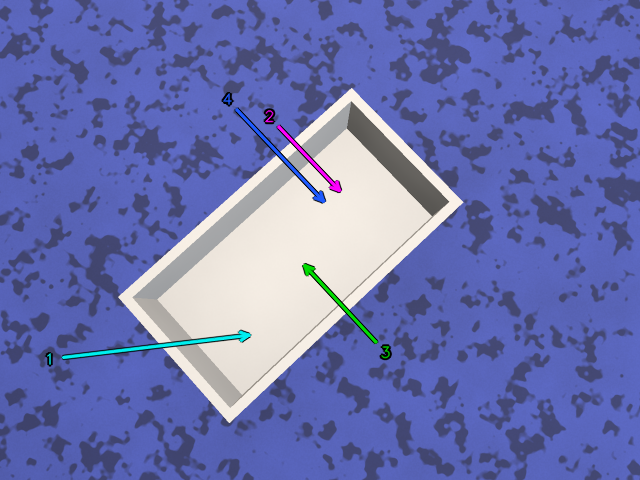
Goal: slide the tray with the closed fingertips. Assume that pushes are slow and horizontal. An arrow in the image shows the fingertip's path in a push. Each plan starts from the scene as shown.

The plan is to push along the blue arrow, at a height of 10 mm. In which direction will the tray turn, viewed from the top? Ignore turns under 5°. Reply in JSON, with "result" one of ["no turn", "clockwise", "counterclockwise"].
{"result": "clockwise"}

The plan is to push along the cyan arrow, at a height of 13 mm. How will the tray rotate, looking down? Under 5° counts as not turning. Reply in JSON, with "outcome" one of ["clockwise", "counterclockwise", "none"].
{"outcome": "counterclockwise"}
